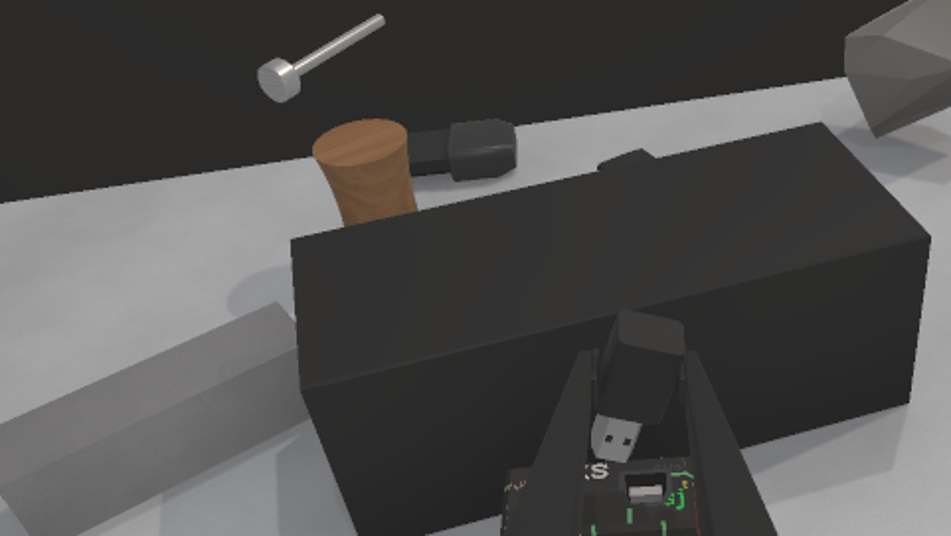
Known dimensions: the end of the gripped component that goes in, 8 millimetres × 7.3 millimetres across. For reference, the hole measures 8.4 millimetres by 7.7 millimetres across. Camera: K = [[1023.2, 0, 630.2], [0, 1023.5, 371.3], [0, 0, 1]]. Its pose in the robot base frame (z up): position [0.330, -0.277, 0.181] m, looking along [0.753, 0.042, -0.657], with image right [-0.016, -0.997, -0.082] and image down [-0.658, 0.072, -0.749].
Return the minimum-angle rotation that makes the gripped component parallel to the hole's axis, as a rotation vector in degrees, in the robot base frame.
[-20, -1, 0]

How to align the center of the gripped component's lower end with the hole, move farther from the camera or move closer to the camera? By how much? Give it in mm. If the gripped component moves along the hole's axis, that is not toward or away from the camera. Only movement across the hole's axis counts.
Closer, 1.2 mm

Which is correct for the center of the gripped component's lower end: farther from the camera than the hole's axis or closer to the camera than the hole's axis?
Farther

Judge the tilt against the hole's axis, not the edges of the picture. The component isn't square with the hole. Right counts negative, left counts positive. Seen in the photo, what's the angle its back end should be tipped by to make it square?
20°

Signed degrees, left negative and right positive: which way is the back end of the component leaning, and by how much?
+20°

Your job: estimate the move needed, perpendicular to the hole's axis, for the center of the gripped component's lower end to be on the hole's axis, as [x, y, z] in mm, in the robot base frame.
[-0.8, -5.9, 0.0]
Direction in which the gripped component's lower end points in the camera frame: [-0.26, 0.74, 0.62]

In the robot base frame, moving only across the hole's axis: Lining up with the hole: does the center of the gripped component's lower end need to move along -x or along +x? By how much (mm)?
-x, 0.8 mm
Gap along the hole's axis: 11.2 mm
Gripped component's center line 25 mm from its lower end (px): [645, 350]
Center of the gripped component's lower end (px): [610, 447]
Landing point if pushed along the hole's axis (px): [616, 487]
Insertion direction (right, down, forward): [0.08, 0.75, 0.66]
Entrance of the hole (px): [645, 488]
